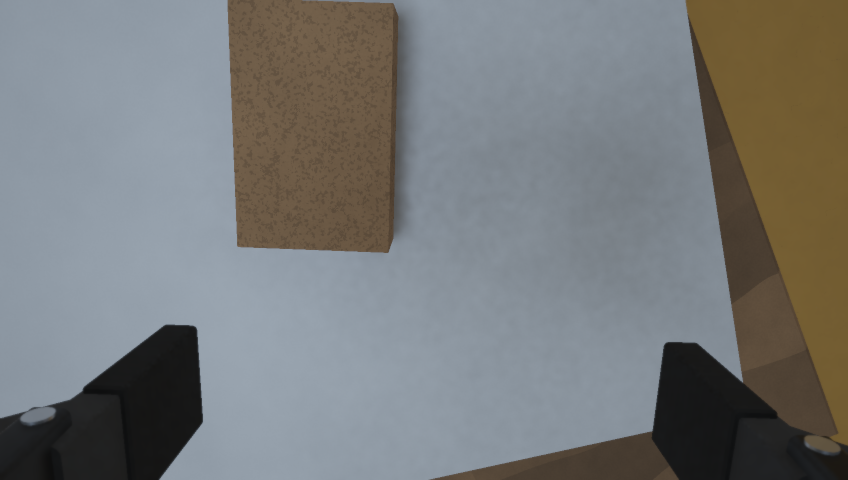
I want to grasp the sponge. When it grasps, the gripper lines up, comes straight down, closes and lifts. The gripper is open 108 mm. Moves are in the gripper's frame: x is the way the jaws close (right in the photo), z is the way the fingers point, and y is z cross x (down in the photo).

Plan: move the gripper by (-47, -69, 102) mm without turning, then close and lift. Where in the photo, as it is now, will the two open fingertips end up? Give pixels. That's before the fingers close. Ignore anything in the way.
(180, 90) and (455, 97)

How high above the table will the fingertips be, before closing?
10 mm

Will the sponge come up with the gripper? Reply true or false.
true

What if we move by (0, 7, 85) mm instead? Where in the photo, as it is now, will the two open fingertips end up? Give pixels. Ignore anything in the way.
(292, 292) and (569, 301)

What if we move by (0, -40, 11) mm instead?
(210, 200) and (658, 214)

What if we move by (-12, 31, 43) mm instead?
(225, 401) and (557, 413)

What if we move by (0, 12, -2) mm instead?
(200, 426) and (654, 443)

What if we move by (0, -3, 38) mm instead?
(252, 309) and (609, 321)

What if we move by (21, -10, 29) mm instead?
(316, 298) and (697, 310)

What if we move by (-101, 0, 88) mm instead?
(41, 265) and (312, 274)
